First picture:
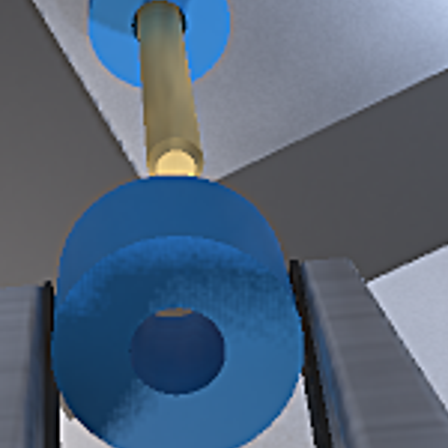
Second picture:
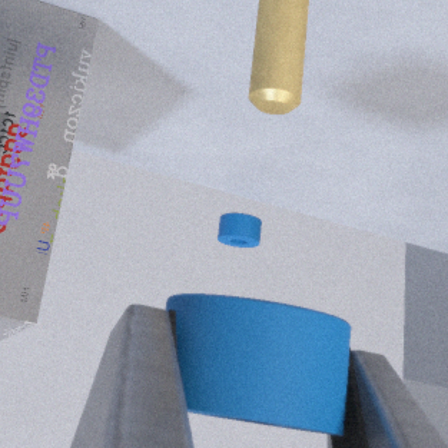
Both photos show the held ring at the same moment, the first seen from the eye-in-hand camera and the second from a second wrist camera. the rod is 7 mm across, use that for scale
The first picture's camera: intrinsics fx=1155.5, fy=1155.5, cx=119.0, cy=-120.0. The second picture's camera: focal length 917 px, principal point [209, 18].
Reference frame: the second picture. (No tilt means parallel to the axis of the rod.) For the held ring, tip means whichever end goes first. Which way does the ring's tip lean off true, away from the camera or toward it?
Toward
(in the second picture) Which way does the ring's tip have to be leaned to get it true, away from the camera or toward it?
Away
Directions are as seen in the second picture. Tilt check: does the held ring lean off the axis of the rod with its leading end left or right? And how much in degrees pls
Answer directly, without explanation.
2 deg right
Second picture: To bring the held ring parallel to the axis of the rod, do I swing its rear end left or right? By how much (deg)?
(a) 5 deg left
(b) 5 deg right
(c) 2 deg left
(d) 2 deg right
d
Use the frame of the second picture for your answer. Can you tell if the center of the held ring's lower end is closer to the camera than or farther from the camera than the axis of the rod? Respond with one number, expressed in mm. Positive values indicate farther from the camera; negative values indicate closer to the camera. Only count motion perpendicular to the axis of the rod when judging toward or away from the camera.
+3
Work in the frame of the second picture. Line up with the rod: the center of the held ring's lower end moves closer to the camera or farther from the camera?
closer
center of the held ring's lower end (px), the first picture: [171, 277]
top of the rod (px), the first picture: [176, 168]
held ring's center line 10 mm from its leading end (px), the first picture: [176, 337]
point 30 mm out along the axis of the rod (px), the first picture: [194, 327]
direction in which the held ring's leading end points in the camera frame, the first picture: [0.00, -0.20, 0.98]
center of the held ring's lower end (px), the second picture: [258, 311]
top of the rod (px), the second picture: [273, 107]
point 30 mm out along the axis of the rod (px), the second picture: [251, 343]
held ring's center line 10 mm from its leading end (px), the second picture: [247, 399]
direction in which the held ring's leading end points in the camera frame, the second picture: [0.15, -0.90, 0.41]
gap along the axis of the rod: 26 mm
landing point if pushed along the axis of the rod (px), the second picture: [276, 117]
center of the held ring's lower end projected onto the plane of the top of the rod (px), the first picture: [159, 149]
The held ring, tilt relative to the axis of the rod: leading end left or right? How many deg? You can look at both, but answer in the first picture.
0 deg
